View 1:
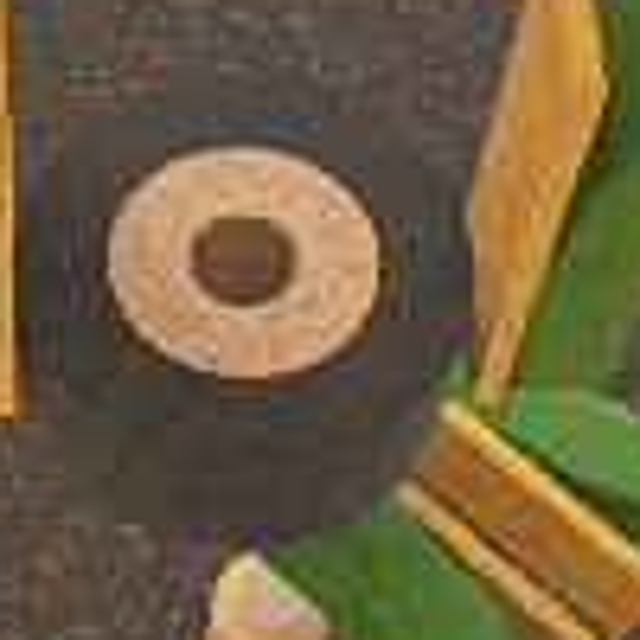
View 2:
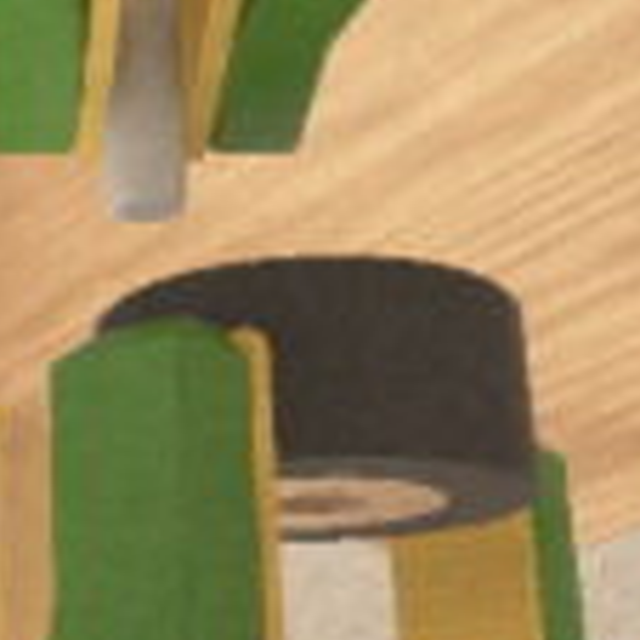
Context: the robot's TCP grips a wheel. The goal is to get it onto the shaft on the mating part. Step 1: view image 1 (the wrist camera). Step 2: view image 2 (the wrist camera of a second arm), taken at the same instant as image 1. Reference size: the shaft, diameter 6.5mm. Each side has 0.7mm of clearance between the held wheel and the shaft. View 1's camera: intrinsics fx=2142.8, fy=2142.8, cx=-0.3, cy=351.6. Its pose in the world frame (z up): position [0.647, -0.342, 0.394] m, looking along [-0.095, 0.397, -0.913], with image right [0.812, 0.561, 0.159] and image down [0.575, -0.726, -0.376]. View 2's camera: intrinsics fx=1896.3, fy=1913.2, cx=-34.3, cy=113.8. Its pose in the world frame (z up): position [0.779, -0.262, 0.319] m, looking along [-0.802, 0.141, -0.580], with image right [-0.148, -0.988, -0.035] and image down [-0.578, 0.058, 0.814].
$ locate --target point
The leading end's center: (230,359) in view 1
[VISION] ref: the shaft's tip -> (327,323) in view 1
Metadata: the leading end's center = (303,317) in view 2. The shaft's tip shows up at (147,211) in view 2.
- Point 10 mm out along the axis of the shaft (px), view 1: (340,258)
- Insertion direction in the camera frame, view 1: [0.03, 0.50, 0.87]
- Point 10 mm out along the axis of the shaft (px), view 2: (152,333)
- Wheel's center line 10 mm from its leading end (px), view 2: (312,444)
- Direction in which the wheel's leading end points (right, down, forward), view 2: [0.00, -0.92, 0.38]
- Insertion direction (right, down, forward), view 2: [0.00, -0.92, 0.38]
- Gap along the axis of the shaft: 8.4 mm
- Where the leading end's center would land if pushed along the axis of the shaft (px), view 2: (296,215)
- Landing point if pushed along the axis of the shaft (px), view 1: (224,410)
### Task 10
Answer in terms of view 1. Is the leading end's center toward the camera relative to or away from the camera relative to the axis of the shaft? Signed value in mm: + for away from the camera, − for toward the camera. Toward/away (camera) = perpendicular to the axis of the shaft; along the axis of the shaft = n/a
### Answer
-9.8
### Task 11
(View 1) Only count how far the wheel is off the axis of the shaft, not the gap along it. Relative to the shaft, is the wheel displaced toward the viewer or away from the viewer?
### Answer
Toward the viewer
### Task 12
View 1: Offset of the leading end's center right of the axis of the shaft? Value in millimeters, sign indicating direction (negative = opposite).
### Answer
-7.2
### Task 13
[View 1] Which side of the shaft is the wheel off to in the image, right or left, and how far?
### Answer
Left, 7.2 mm
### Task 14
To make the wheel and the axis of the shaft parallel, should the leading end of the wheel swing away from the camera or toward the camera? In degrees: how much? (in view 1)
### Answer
0°
